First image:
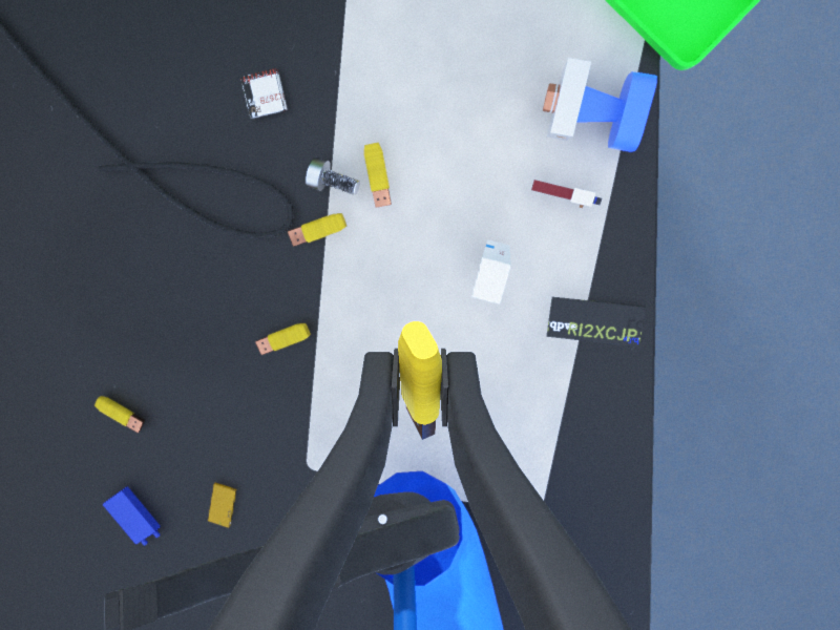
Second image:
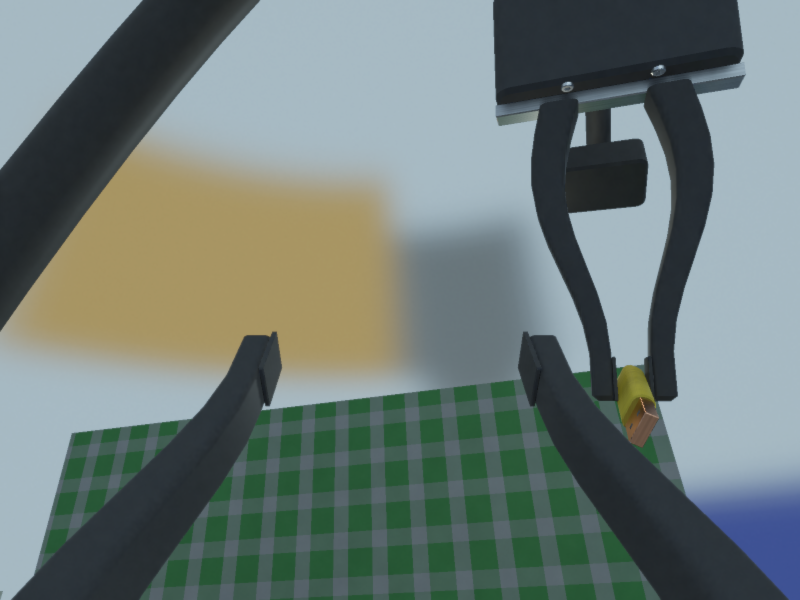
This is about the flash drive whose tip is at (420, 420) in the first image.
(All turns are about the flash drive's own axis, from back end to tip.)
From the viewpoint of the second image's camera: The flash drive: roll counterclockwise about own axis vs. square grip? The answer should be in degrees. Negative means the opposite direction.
-26
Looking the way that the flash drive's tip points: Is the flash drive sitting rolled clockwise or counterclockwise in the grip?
counterclockwise
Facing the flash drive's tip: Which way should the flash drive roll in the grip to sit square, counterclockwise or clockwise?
counterclockwise
